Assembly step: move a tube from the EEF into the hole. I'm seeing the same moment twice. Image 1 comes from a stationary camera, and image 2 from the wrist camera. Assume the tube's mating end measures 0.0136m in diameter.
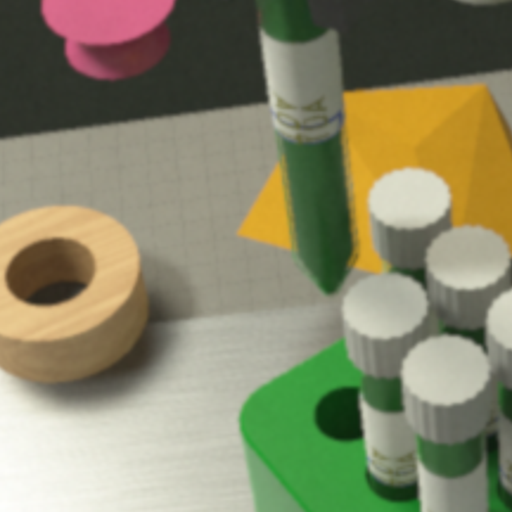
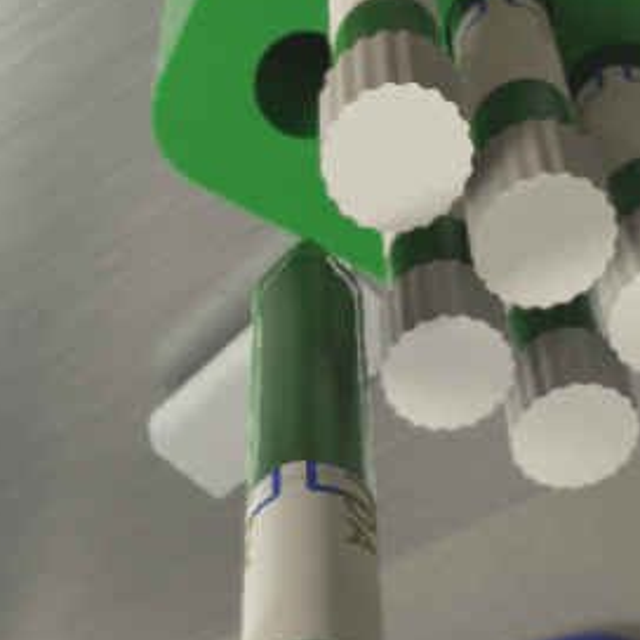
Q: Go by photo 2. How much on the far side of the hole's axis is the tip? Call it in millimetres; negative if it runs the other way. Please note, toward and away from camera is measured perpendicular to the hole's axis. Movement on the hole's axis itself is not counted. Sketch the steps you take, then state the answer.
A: Photo 2: tip at (307,250), hole at (306,86)
Photo 1: tip at (330,290), hole at (348,413)
Let g be the gap along the axis, d the offset away from photo 2's camera, and s the offset to the right in photo 2
s ≈ -0.1 mm
In photo 2 it looks 18.7 mm out along the axis: 0.41 g + 0.91 d = 18.7
In photo 1 it looks 25.7 mm out along the axis: 0.6 g - 0.68 d - 0.42 s = 25.7
Solving: g = 43.7 mm, d = 0.8 mm
Answer: +0.8
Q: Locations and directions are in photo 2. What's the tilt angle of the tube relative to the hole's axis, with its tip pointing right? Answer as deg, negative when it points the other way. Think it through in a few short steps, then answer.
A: Tip at (307,250)
50 mm back along its center line: (311,506)
If it were straight, that would be at (310,506)
The difference has a component of 0.6 px right
At about 9.41 px/mm, that's 0.6 / 9.41 = 0.1 mm
Its tail end leans asin(0.1 / 50) = 0° that way
Answer: 0
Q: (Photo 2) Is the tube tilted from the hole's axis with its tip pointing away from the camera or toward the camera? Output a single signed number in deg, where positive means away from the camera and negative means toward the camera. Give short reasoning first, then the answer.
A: If it were straight, the tube would be seen about 30° from end-on
It's seen about 30° from end-on
Its tail end leans 30 - 30 = 0°
Answer: 0
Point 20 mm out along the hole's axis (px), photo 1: (341,358)
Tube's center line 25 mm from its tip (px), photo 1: (320,209)
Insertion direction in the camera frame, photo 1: [0.04, 0.66, 0.75]
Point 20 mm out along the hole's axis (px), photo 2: (306,153)
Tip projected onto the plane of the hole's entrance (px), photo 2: (305,92)
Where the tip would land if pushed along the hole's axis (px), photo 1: (346,416)
